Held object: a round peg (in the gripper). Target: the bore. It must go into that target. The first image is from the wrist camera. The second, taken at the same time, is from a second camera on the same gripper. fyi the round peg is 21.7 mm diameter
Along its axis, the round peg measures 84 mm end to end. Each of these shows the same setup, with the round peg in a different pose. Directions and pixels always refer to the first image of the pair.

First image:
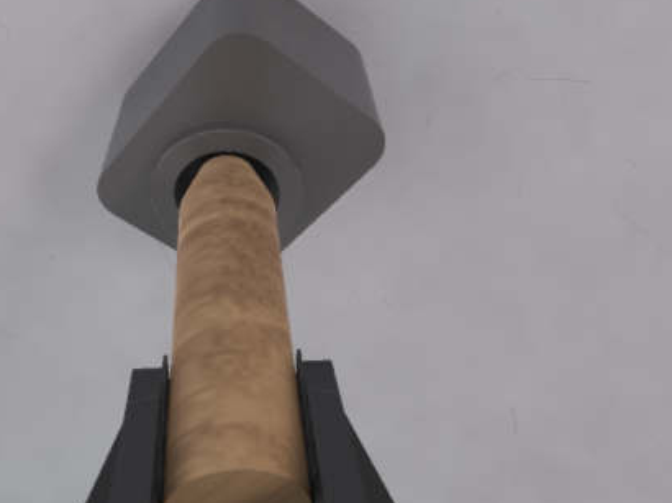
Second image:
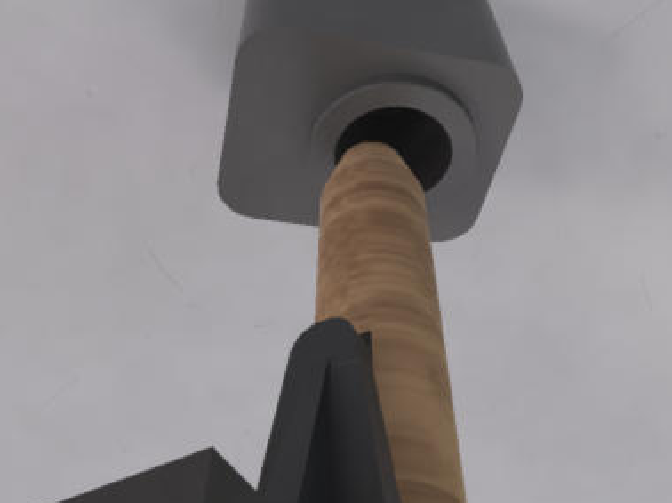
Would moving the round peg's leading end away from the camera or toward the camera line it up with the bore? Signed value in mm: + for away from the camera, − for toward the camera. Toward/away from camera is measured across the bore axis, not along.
5.5
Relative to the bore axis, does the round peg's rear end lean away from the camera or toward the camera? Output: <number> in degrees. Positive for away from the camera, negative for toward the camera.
0
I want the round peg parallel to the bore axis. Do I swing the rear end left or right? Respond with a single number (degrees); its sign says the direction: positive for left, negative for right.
3
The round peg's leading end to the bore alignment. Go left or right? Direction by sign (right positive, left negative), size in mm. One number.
0.3
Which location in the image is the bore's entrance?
(226, 195)
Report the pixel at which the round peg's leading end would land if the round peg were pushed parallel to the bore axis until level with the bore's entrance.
(226, 177)

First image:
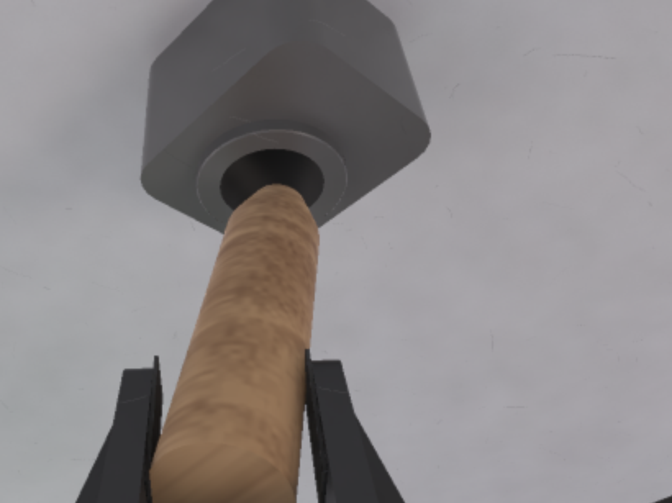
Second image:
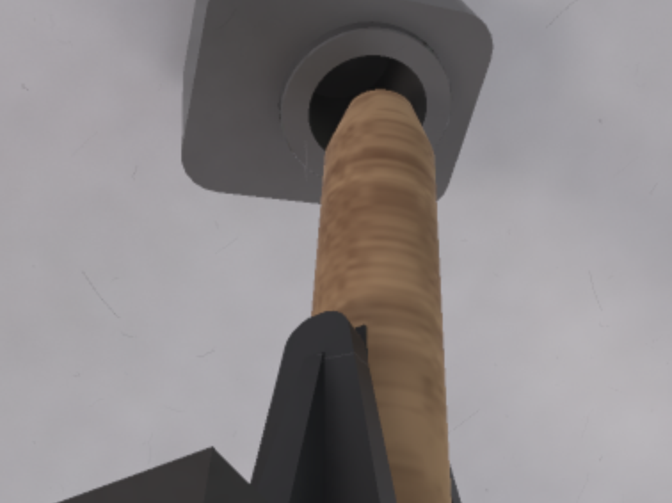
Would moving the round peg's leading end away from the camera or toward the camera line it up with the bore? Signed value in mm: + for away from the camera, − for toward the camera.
-2.2
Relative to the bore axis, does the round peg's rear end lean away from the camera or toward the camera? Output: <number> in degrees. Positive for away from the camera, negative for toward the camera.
-20
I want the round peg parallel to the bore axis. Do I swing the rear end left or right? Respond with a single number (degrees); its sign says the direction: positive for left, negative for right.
-9
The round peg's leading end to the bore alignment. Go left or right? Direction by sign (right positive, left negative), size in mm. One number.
-0.9
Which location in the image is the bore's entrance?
(272, 186)
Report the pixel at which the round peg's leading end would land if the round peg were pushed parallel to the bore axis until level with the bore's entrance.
(276, 191)

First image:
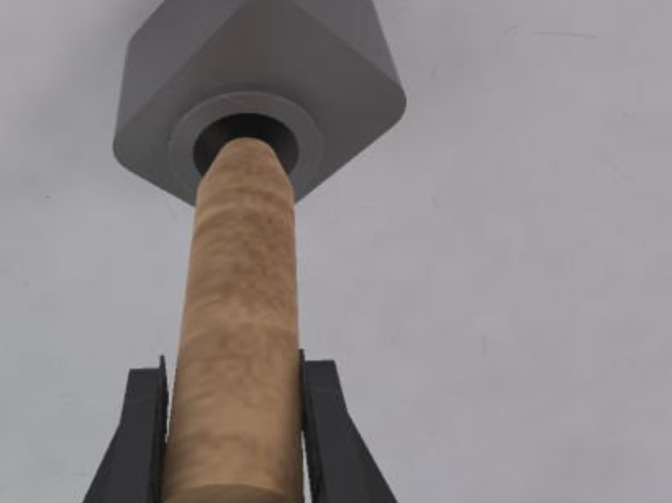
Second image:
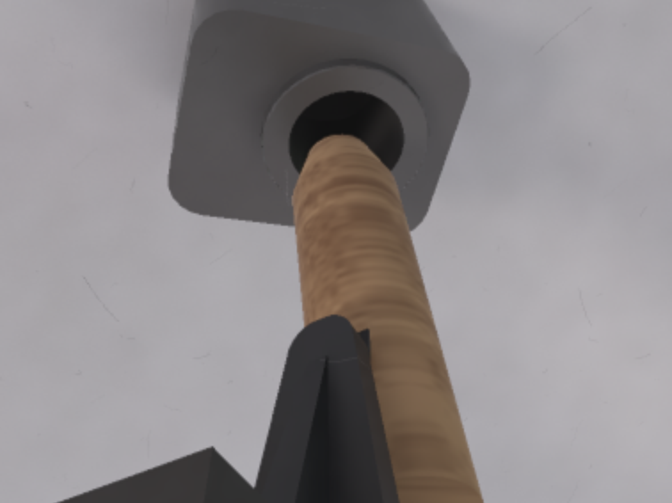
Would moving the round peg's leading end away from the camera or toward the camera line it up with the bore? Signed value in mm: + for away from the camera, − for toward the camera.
2.8
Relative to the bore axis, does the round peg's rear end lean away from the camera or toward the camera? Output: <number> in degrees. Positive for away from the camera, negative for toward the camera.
-3
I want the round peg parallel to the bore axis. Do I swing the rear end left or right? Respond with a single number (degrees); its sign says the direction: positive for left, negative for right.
-4
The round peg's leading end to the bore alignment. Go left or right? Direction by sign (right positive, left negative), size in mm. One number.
-0.2
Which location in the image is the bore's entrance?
(246, 154)
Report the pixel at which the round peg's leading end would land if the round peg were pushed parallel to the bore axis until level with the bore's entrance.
(246, 145)

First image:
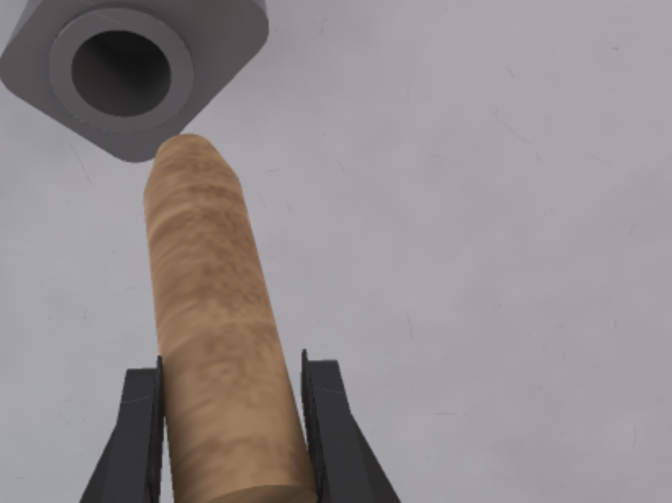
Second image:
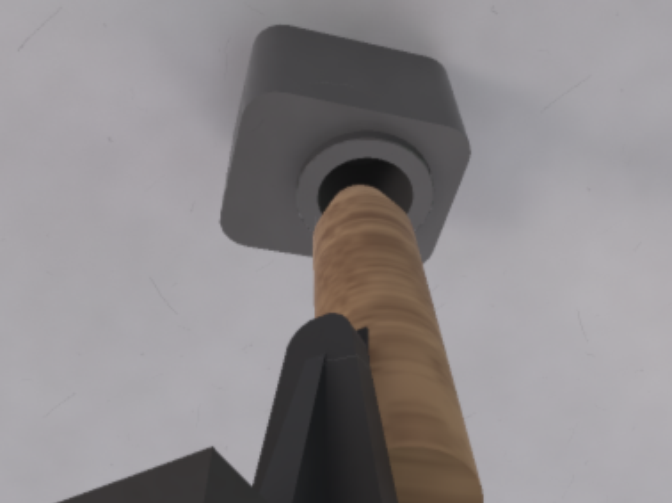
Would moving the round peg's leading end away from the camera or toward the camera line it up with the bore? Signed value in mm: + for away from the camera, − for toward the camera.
-2.0
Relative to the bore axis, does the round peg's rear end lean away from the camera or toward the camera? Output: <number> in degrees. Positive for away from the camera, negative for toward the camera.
4
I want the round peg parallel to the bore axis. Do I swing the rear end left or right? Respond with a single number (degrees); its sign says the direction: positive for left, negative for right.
8
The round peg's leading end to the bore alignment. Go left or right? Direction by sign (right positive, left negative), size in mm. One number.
-18.0
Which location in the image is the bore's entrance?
(121, 75)
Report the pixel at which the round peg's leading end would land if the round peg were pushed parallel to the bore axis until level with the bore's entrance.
(188, 90)

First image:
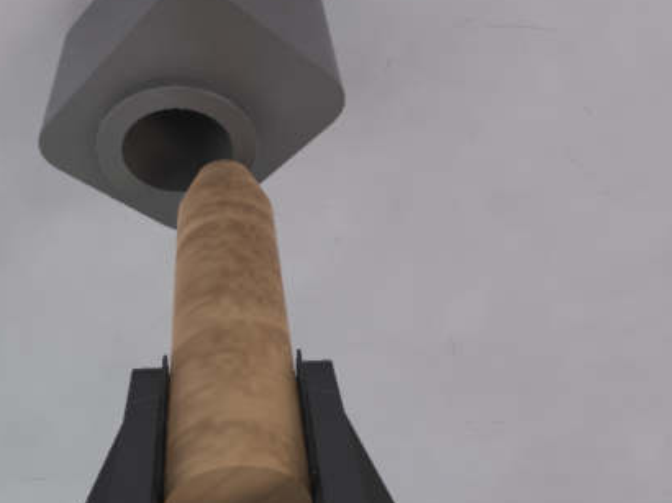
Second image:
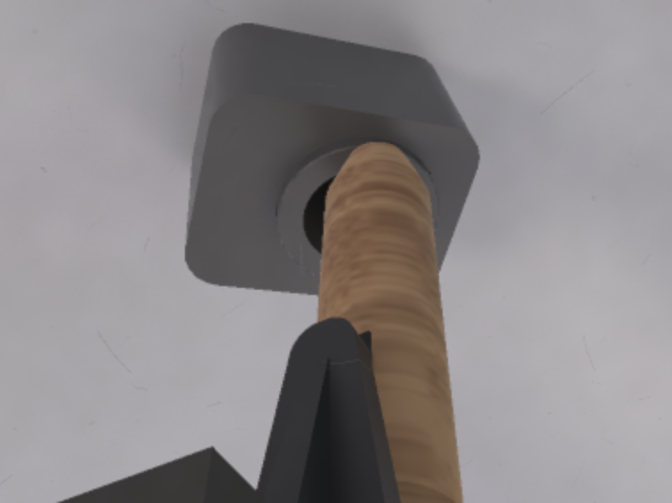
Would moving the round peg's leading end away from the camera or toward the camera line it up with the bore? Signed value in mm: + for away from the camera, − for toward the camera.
-9.1
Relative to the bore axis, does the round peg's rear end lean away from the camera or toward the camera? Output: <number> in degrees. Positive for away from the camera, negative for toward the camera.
-10
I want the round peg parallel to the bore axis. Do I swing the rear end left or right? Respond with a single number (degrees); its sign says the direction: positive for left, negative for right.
0
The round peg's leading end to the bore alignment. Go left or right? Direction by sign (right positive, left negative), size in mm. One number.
-11.0
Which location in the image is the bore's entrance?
(177, 152)
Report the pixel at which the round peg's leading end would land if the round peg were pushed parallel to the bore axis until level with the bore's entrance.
(224, 180)
